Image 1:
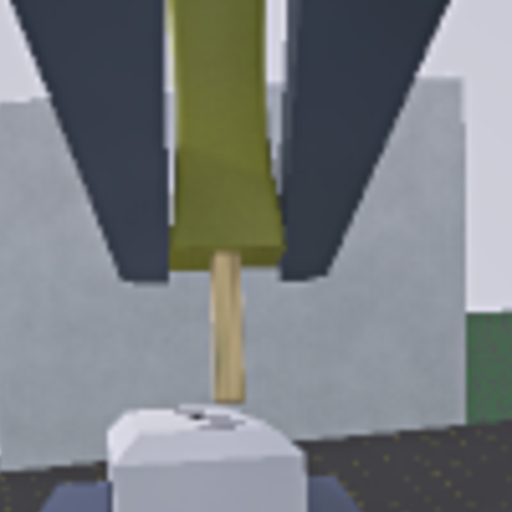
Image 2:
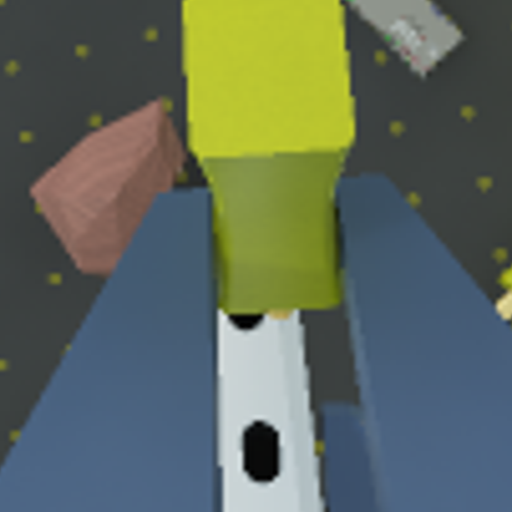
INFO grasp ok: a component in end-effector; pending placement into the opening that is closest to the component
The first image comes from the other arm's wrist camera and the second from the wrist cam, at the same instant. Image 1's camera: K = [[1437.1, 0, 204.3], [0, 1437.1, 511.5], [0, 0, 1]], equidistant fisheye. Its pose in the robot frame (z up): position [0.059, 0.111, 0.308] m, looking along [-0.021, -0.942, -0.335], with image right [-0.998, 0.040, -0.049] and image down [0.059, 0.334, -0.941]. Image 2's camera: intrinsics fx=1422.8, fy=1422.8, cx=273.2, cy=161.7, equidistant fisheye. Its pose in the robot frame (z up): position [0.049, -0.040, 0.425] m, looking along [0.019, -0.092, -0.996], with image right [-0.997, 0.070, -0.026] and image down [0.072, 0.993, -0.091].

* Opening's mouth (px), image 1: (194, 410)
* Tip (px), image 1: (229, 403)
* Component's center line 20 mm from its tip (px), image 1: (223, 223)
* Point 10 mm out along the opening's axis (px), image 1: (189, 318)
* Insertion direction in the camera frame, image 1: [0.06, 0.99, 0.11]
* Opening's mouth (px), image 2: (245, 300)
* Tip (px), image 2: (278, 295)
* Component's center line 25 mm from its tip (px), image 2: (274, 206)
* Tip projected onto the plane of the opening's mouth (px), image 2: (279, 296)
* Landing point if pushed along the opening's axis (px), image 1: (229, 408)
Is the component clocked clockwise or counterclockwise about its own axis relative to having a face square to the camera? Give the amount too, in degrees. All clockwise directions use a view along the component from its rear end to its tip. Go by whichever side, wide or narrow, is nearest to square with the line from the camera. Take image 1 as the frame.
Unclear from this view: probably between 16.0° clockwise and 27.0° counterclockwise. A closer look or another angle would help.
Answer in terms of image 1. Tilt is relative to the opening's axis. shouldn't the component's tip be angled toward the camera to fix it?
no
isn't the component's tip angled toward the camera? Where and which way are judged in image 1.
yes
